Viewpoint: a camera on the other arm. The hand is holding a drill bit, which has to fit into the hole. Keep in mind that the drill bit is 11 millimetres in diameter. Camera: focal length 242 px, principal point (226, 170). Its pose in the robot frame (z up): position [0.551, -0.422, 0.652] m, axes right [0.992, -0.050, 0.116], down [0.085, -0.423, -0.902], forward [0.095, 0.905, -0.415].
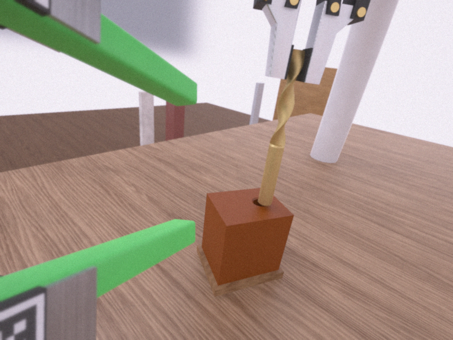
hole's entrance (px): (260, 201)
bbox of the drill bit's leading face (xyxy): [259, 200, 269, 206]
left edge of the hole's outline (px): (253, 200)
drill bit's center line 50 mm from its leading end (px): (277, 143)
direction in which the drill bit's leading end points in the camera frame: [-0.12, 0.90, 0.42]
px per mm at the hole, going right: 1.2
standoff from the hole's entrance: 2 mm
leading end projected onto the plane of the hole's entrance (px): (264, 205)
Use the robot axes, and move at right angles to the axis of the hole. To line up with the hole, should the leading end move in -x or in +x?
-x
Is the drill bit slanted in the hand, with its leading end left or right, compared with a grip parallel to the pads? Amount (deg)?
right, 1 deg
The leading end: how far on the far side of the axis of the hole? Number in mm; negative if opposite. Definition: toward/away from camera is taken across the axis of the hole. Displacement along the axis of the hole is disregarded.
-4
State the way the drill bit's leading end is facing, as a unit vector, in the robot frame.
[0.00, 0.00, -1.00]
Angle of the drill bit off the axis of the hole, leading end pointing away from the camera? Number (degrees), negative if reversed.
0
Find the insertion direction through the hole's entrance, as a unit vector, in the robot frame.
[0.00, 0.00, -1.00]
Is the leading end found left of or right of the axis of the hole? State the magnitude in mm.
right, 3 mm
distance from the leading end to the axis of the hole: 5 mm
